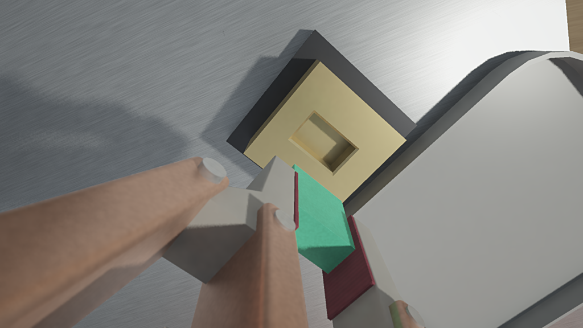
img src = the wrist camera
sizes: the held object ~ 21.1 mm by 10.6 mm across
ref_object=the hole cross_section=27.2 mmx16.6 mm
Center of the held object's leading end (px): (308, 193)
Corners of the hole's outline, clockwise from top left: (314, 113), (356, 149), (332, 173), (291, 139)
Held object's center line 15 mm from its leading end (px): (310, 216)
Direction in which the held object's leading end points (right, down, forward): [0.02, -0.36, 0.93]
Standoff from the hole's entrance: 47.1 mm
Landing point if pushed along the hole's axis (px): (304, 150)
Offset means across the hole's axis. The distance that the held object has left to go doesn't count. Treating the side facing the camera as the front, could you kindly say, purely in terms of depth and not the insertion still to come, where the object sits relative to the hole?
Behind it
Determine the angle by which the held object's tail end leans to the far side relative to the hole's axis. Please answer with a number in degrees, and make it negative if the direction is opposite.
0.0
